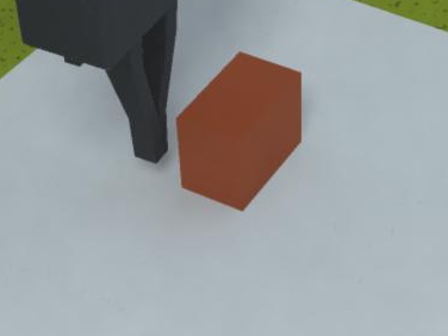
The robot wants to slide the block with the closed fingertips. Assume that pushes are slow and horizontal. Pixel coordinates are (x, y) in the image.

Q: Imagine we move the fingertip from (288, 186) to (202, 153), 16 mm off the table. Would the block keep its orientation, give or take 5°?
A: No.
